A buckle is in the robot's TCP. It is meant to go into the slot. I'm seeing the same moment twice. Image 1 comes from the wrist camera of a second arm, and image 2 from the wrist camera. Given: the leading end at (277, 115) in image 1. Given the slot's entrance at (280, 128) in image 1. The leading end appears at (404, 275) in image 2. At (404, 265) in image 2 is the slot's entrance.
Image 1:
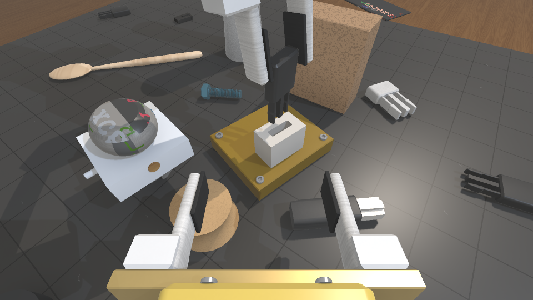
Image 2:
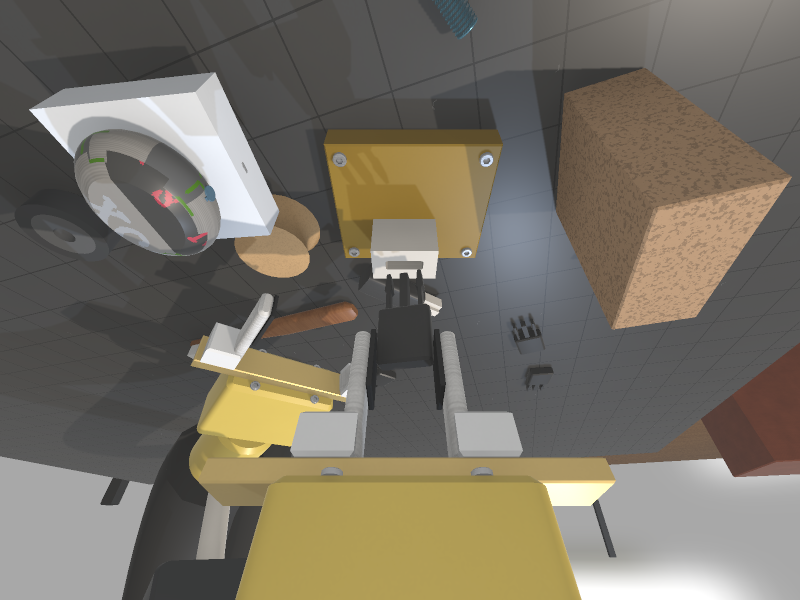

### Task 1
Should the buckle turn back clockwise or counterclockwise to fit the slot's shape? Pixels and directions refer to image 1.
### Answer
clockwise
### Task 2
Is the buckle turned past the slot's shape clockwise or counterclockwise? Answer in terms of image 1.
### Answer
counterclockwise
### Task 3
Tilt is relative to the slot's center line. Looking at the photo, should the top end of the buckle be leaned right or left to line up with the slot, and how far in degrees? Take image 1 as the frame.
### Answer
Left, 1.8°
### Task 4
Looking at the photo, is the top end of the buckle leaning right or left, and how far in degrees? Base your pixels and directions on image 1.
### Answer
Right, 1.8°
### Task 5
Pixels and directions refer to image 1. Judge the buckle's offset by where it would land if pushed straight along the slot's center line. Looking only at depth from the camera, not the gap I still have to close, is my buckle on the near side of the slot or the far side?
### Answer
It's on the far side.
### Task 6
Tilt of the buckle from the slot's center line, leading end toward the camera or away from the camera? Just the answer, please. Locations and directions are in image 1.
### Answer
Away
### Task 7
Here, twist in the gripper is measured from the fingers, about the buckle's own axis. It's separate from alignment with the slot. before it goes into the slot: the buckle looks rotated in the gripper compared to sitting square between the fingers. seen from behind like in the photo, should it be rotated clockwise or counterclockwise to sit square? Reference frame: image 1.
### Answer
clockwise
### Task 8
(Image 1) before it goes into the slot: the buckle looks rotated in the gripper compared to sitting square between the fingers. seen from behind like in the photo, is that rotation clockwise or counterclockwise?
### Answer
counterclockwise
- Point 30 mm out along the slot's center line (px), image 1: (281, 88)
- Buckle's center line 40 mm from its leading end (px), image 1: (282, 56)
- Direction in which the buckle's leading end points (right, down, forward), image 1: [-0.01, 0.60, 0.80]
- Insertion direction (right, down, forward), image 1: [0.02, 0.63, 0.77]
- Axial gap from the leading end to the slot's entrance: 8.5 mm
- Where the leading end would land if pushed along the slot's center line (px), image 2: (404, 261)
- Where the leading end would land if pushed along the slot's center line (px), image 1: (277, 125)
